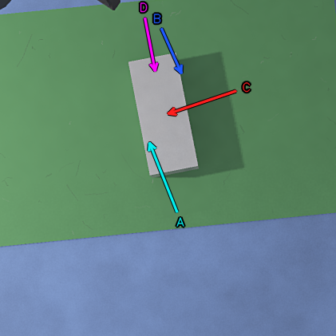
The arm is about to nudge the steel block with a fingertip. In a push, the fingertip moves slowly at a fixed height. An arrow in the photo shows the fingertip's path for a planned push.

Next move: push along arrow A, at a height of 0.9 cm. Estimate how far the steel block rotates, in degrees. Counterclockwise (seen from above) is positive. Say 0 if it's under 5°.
-16
